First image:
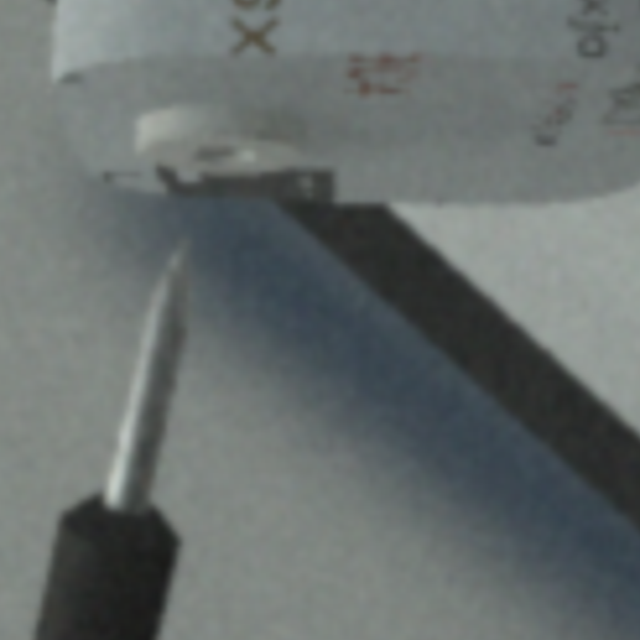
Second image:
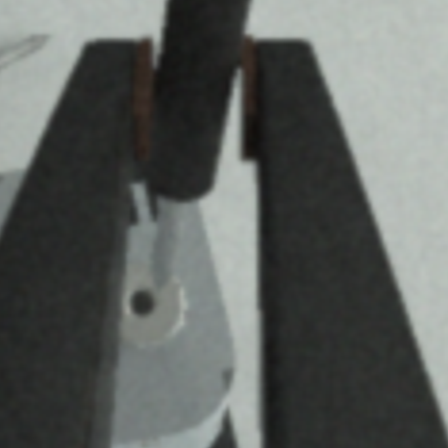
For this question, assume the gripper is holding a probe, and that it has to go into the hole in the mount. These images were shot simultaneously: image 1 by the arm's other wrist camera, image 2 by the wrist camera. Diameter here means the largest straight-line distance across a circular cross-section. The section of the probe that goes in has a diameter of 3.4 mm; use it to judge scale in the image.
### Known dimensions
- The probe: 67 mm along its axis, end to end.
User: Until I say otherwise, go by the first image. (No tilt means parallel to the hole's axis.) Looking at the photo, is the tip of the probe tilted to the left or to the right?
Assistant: To the right.

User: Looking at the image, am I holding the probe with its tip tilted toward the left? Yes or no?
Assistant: No

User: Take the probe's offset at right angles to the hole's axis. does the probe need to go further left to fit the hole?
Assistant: no

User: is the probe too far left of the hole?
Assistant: yes

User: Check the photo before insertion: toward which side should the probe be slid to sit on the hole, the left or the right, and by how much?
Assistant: The right, 2.2 mm

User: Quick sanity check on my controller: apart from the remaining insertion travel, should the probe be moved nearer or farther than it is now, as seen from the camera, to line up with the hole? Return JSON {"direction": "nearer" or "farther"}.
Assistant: {"direction": "farther"}

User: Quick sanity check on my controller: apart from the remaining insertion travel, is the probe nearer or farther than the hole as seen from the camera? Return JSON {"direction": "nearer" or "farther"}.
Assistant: {"direction": "nearer"}

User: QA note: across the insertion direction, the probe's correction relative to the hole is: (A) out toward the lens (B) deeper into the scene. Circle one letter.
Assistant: B

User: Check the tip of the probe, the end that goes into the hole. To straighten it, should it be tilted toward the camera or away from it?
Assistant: Away from it
